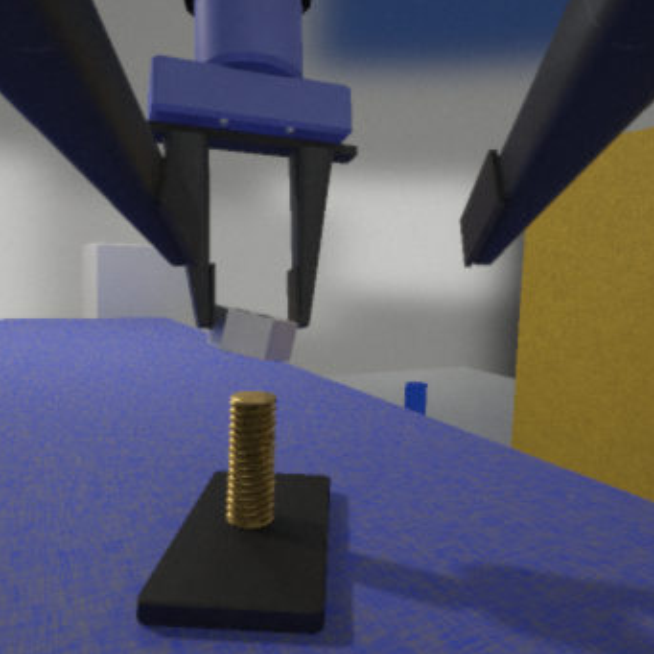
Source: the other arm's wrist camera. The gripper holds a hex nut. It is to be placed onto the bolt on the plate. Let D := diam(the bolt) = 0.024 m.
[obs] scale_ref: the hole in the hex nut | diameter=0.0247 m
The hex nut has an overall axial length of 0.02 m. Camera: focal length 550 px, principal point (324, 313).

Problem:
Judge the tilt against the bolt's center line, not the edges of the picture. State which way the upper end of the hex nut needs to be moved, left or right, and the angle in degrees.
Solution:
Left, 11 degrees
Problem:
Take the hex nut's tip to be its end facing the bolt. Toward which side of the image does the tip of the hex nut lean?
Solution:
Left
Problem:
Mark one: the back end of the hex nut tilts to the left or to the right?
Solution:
right
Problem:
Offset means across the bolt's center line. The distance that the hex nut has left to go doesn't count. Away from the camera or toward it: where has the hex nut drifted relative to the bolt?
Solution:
Away from it
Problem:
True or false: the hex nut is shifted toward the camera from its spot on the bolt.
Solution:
False
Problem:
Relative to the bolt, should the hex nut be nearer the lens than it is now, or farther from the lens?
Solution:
Nearer
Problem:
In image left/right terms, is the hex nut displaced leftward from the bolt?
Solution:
Yes
